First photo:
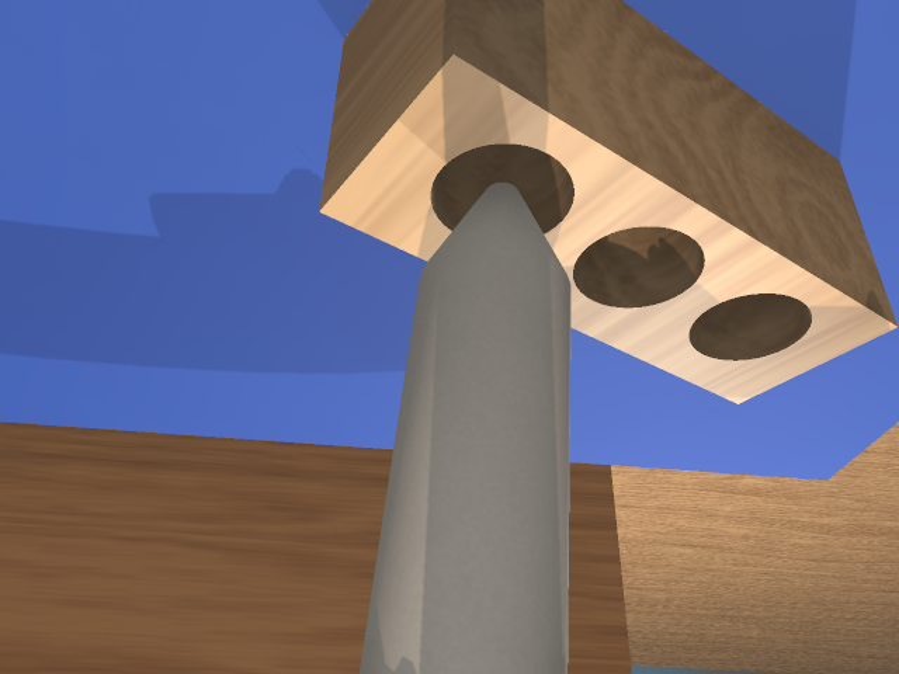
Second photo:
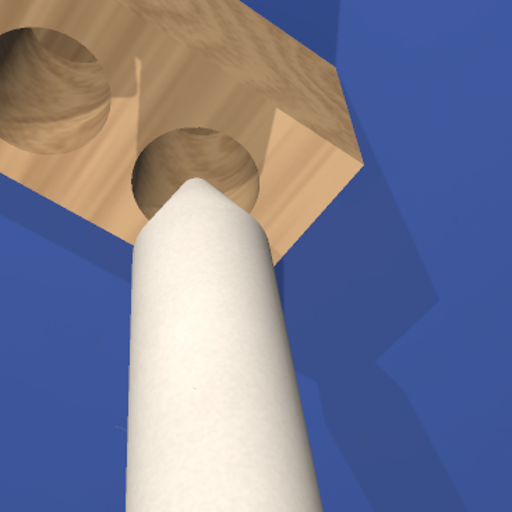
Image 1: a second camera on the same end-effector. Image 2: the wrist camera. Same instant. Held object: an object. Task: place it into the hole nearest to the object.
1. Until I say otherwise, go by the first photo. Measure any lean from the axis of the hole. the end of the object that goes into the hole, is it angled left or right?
right
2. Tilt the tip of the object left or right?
Left
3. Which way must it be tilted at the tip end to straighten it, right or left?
left
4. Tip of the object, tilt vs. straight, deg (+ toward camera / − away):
-3°
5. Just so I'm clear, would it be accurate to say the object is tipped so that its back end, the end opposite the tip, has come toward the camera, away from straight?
Yes
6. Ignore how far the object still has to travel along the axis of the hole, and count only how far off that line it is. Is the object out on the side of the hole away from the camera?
No
